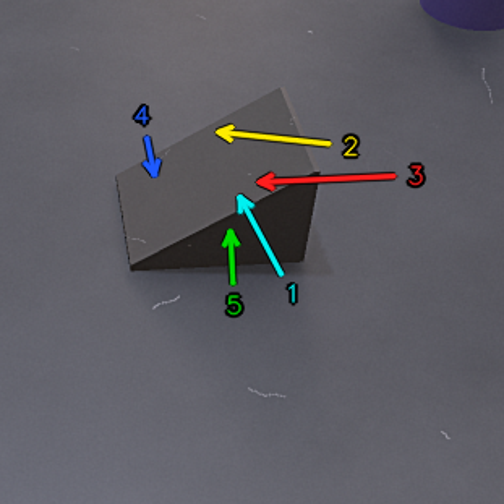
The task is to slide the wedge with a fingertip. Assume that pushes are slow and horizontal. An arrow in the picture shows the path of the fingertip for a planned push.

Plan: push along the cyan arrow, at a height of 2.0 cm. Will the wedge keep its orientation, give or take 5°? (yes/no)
yes
